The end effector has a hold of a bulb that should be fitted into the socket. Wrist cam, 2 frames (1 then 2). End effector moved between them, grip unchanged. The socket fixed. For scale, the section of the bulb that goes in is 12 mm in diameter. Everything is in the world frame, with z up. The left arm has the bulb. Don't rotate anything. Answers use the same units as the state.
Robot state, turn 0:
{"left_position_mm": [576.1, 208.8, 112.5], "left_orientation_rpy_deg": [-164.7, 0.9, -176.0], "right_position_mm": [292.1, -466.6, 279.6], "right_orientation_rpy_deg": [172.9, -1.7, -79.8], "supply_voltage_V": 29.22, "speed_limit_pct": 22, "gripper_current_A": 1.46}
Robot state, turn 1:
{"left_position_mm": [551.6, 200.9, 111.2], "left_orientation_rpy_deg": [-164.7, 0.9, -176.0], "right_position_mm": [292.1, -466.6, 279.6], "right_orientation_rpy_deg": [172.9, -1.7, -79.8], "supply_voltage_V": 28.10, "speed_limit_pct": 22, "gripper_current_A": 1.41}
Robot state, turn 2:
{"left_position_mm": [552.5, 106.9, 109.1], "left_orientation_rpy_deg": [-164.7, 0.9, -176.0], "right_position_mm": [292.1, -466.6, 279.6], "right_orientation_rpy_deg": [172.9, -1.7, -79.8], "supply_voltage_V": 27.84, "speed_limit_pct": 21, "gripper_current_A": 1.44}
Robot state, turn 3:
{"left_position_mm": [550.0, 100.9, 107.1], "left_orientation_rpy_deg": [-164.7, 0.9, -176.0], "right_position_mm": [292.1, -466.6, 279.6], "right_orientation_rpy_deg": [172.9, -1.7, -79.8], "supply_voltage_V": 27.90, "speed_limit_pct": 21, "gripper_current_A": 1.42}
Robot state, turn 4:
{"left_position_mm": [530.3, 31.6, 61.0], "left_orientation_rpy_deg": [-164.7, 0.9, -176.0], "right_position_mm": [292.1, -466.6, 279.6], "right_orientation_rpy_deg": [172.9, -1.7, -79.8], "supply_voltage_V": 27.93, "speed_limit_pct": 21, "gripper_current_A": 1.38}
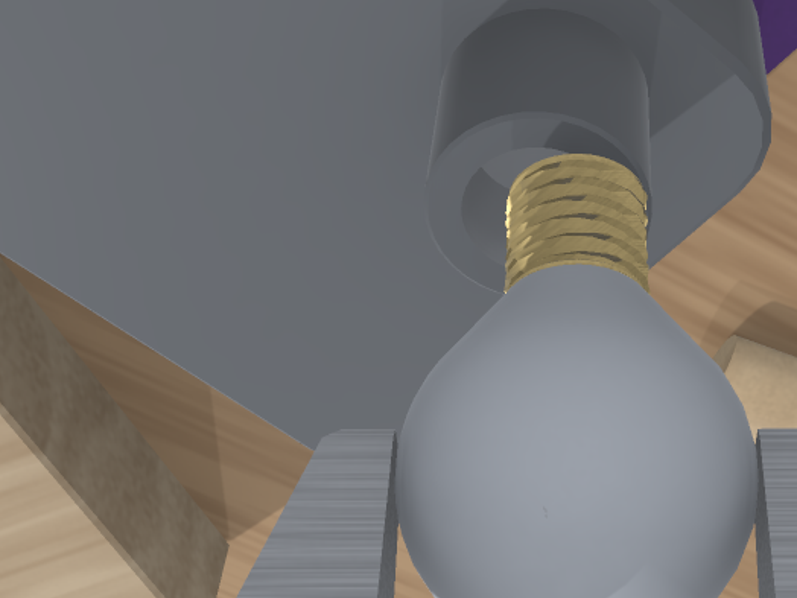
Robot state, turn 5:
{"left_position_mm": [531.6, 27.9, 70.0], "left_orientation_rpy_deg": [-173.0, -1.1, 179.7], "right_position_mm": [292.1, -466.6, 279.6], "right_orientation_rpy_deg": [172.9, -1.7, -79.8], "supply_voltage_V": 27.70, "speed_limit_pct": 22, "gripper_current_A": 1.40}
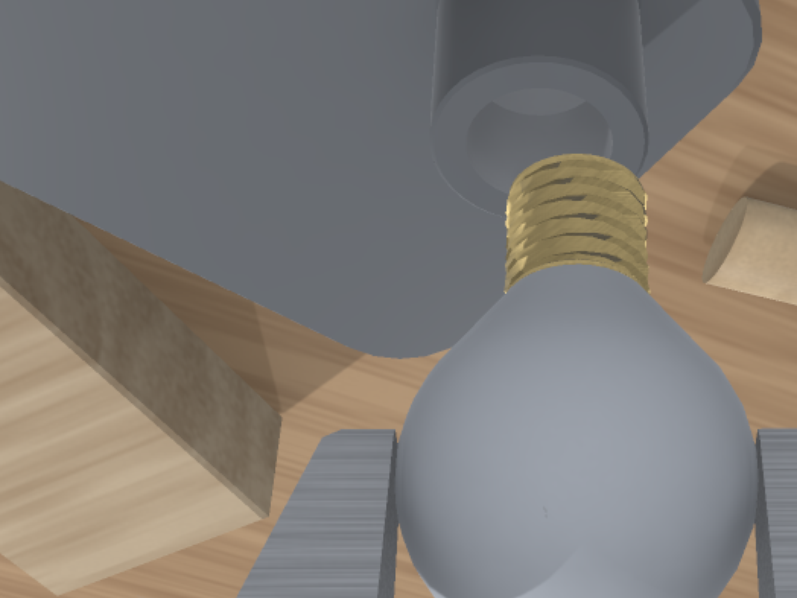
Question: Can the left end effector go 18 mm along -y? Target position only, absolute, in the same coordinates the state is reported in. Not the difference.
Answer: [531.6, 9.9, 70.0]

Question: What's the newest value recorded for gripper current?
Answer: 1.40 A
